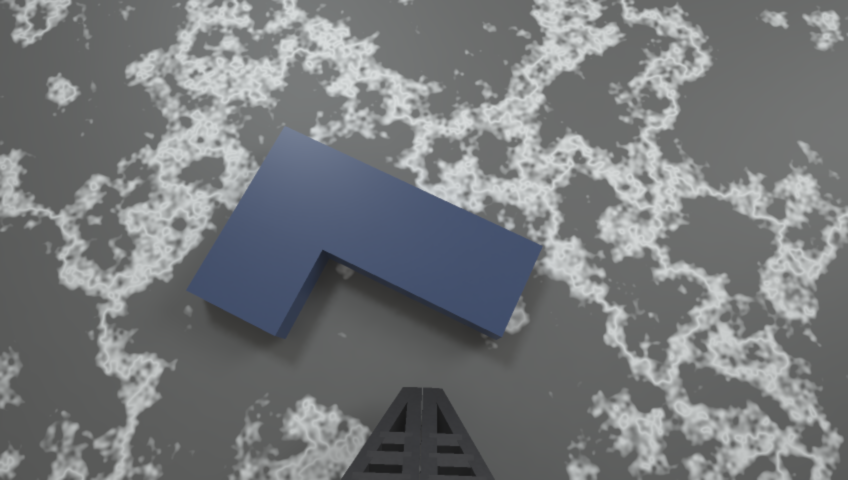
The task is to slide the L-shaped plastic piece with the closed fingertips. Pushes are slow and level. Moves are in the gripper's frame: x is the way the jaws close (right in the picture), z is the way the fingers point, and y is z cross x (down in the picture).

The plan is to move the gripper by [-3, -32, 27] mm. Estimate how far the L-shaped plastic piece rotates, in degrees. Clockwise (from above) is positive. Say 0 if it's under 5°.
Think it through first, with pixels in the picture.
The push goes from [422, 404] to [415, 237].
In the picture, it goes mostly up.
The center of mass is at [358, 241].
The push's line passes right of the center of mass.
Pushing up, right of the center of mass, turns it counterclockwise.
Answer: -24

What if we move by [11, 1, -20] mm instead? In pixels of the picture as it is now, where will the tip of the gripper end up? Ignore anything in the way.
[473, 475]

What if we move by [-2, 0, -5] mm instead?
[414, 419]

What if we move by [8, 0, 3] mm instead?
[454, 396]
